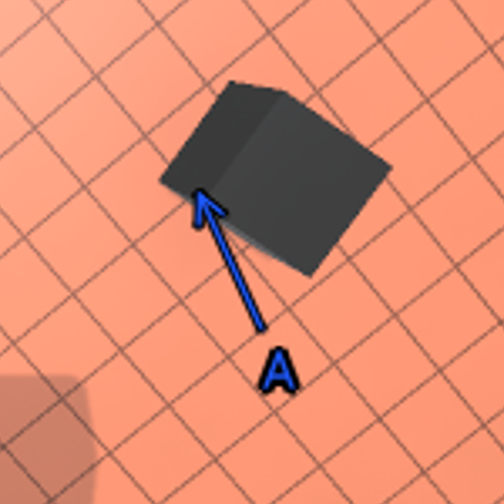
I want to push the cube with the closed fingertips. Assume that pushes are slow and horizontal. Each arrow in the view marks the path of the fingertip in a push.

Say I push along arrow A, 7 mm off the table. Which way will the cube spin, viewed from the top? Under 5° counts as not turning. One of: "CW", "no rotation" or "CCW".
CW
